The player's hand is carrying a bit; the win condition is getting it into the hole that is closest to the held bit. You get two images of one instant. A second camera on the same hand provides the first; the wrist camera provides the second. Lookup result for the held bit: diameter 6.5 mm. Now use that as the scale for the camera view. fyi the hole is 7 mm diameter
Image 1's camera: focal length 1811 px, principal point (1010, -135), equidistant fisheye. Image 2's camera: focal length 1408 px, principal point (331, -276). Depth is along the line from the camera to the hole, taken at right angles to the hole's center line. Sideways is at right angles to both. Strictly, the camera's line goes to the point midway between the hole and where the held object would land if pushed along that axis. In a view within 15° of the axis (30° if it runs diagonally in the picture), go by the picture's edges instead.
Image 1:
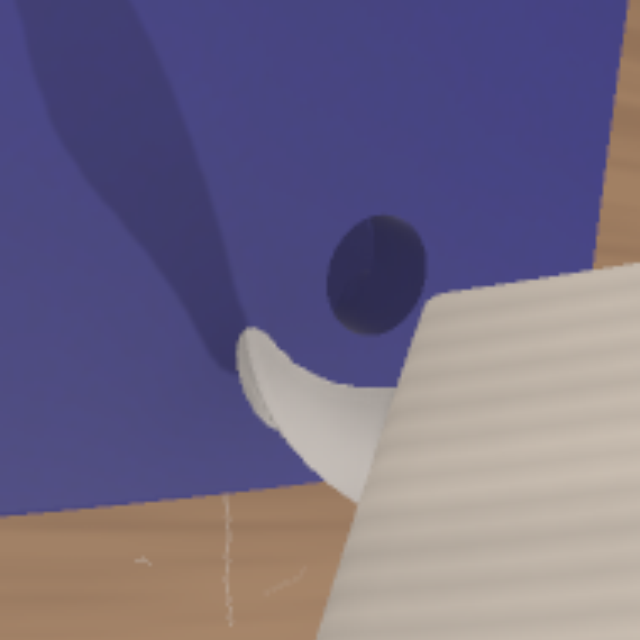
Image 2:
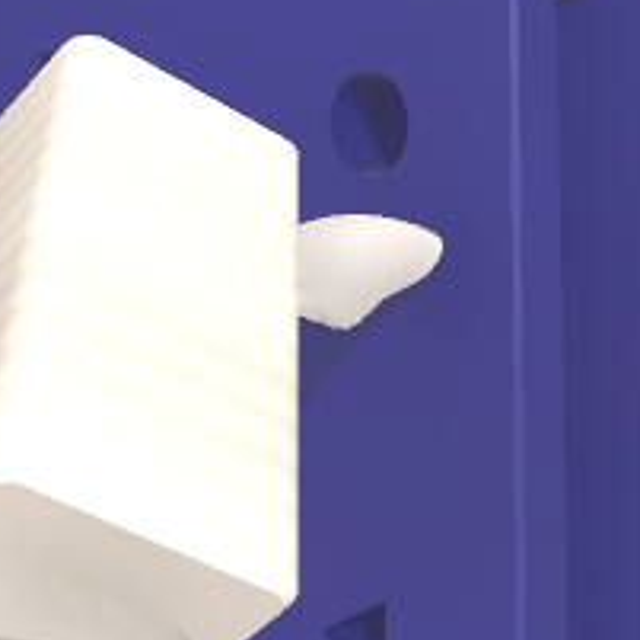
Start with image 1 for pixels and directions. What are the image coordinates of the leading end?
(266, 379)

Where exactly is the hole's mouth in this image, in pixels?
(377, 275)

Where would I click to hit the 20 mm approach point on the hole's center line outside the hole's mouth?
(625, 379)

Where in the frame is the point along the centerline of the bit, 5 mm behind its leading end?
(320, 409)

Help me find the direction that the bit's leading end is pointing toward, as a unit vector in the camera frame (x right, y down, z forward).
[-0.82, -0.09, 0.56]

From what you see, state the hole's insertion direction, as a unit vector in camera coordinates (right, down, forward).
[-0.82, -0.09, 0.56]

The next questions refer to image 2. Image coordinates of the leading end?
(406, 260)

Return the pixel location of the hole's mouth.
(368, 122)

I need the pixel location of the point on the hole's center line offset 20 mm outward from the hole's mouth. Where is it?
(153, 132)

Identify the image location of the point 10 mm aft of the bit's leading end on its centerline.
(303, 277)

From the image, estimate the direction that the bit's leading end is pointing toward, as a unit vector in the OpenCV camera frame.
[0.65, 0.18, 0.74]

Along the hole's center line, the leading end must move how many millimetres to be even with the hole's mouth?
2 mm

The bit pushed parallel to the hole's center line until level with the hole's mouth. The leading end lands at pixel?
(424, 257)

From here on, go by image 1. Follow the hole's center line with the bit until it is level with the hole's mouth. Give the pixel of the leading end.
(246, 368)

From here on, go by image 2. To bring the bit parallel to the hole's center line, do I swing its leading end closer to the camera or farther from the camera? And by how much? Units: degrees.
0°

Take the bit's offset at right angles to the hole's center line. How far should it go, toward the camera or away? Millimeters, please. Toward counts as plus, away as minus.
-4 mm

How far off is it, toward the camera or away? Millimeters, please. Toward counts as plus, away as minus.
+4 mm

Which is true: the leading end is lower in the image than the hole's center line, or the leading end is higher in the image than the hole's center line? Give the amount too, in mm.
lower, 9 mm

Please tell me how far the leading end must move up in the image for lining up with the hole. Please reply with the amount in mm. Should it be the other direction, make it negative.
9
